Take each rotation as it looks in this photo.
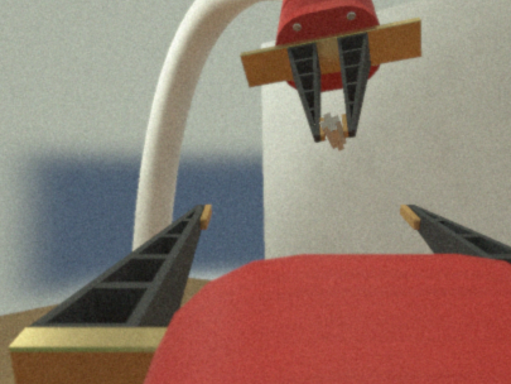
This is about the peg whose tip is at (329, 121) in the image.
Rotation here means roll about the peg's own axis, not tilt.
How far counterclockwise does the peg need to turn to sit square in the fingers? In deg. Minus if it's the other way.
-17
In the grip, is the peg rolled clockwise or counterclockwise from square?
Counterclockwise
